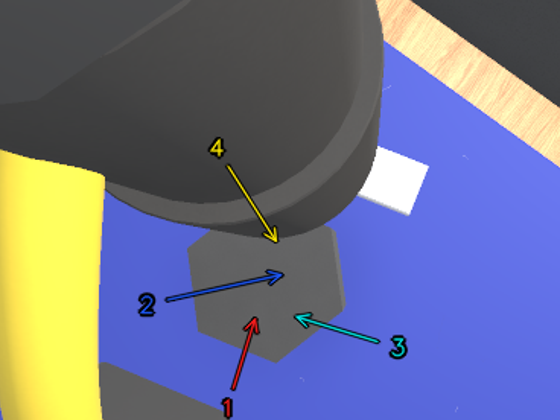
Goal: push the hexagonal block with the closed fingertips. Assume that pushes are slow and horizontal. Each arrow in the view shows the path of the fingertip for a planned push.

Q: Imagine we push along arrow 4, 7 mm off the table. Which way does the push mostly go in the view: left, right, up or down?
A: down

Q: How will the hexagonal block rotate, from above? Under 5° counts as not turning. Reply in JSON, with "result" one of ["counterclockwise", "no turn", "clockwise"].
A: {"result": "clockwise"}
